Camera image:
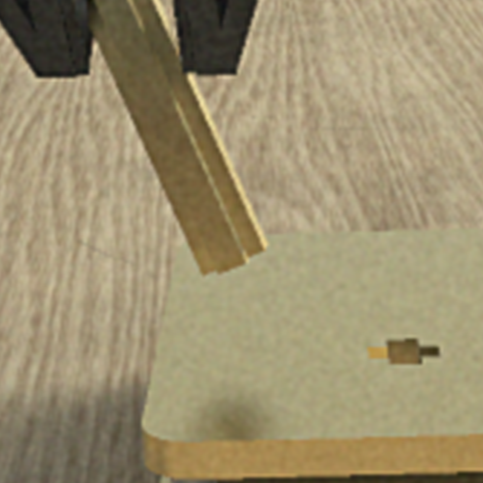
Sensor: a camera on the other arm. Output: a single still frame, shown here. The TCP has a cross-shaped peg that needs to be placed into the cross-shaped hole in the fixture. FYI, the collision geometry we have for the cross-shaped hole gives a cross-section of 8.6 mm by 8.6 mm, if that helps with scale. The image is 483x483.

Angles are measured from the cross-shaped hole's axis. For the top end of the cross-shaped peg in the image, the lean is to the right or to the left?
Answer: left
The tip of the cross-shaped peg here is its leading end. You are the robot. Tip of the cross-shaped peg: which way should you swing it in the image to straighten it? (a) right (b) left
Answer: b
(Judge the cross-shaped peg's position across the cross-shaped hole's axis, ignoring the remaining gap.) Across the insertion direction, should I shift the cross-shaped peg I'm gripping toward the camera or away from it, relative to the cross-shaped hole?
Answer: I should shift it toward the camera.
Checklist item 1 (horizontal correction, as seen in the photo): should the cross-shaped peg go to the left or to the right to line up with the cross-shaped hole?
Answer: Right
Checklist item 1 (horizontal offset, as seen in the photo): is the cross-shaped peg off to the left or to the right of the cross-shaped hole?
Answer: Left
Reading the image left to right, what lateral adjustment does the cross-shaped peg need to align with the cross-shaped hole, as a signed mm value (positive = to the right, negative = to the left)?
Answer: +20.2 mm
